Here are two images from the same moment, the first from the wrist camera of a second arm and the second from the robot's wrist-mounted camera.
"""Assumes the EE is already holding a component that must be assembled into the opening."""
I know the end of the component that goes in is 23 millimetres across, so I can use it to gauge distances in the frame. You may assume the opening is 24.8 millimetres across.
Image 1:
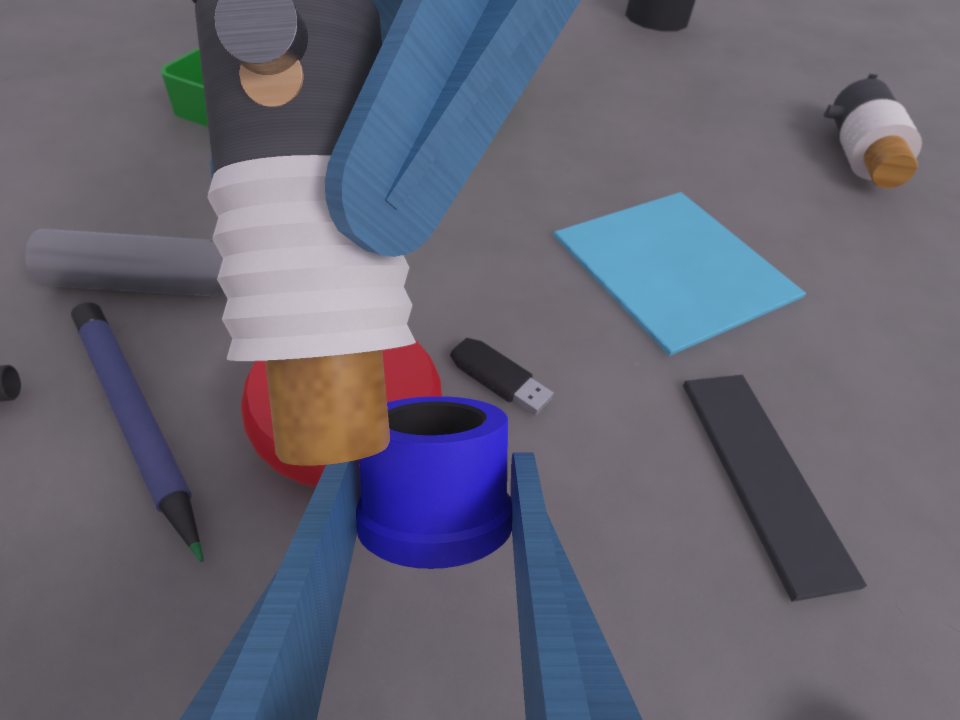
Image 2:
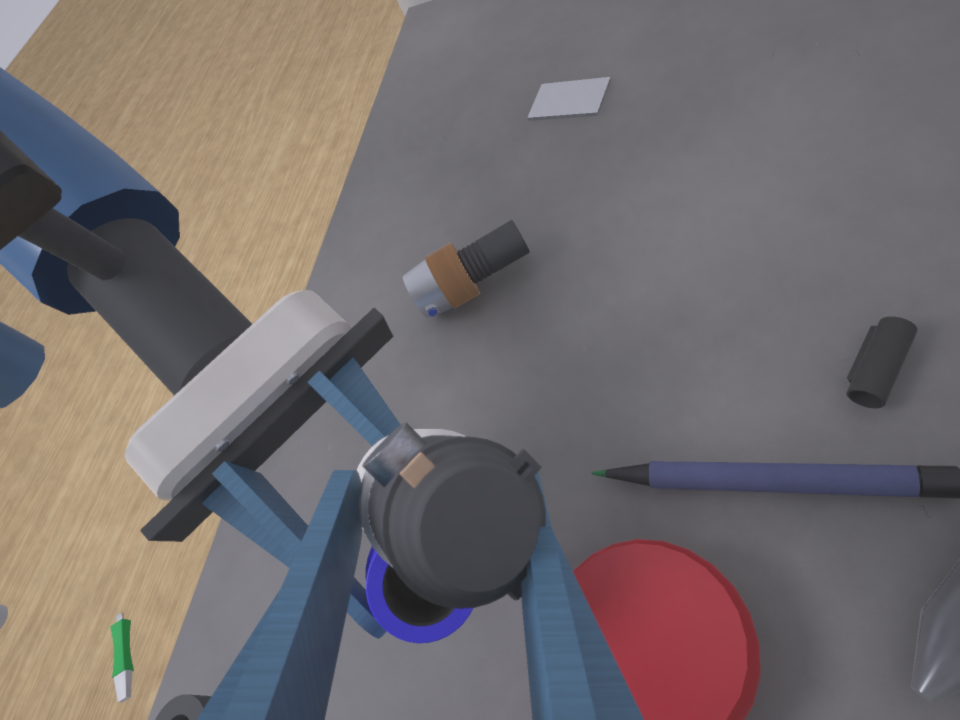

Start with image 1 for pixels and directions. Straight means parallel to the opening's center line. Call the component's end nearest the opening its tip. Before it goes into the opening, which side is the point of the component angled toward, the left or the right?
It's angled toward the right.
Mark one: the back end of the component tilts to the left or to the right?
left
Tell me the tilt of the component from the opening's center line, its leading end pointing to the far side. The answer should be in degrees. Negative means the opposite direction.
-8
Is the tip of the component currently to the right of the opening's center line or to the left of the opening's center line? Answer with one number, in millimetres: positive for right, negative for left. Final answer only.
-22
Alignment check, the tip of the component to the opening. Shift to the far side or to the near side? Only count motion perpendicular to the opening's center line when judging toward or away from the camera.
far side
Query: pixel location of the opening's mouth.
(433, 417)
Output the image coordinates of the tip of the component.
(334, 450)
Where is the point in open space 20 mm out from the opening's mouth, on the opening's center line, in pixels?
(432, 338)
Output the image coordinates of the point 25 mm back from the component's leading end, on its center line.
(322, 329)
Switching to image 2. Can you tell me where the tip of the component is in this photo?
(404, 484)
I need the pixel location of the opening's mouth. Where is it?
(423, 584)
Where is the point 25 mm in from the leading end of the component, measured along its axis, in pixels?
(417, 492)
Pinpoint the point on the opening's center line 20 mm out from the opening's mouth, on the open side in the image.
(425, 598)
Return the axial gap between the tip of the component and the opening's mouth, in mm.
2 mm
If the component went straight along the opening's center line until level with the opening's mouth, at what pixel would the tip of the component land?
(404, 484)
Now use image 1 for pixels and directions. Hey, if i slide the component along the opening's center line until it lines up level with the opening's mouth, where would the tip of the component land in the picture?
(335, 458)
